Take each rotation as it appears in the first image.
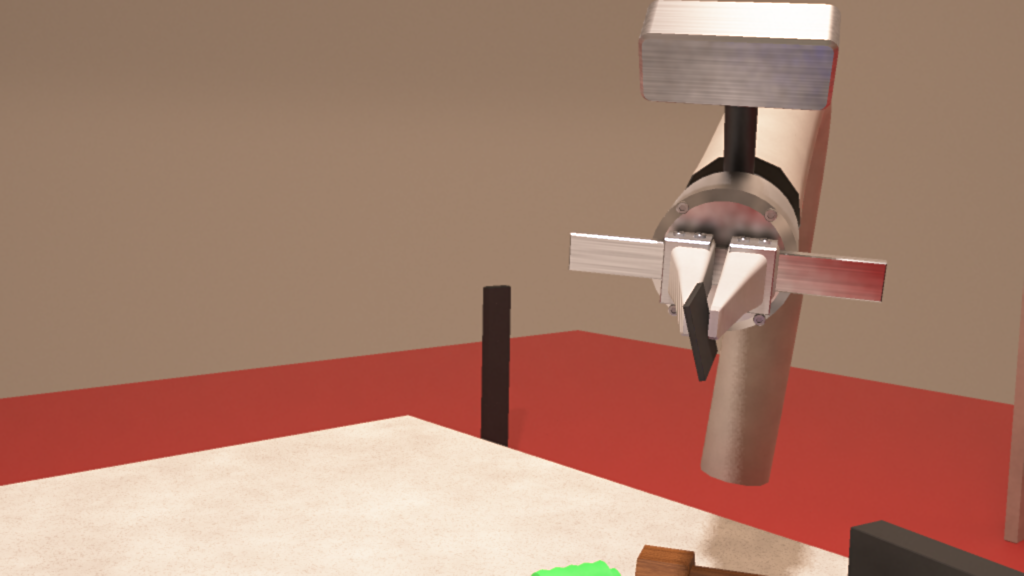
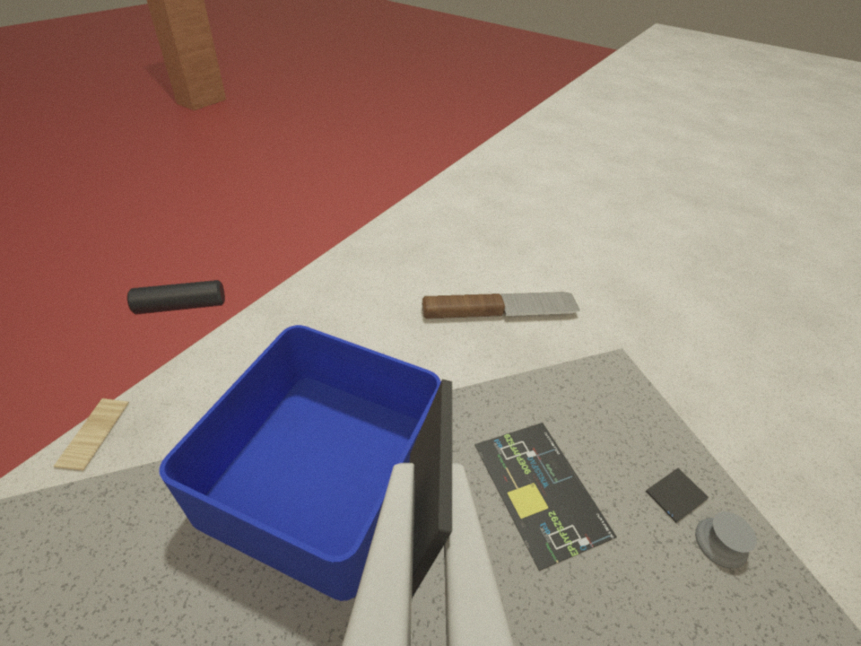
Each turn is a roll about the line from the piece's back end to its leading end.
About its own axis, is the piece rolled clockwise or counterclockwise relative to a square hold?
Counterclockwise
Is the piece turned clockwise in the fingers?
No
